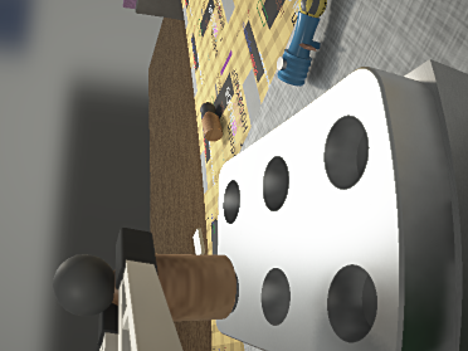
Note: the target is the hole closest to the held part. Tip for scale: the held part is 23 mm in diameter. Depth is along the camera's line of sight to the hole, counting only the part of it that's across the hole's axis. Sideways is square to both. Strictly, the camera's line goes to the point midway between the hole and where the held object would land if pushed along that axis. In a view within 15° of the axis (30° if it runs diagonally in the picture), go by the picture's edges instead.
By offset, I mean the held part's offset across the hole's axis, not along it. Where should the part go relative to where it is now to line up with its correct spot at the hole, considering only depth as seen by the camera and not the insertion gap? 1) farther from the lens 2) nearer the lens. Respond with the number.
1
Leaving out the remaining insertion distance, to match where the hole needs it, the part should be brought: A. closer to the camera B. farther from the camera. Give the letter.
B
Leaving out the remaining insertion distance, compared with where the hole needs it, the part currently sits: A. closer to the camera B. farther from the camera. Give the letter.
A
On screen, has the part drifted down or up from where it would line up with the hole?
Up
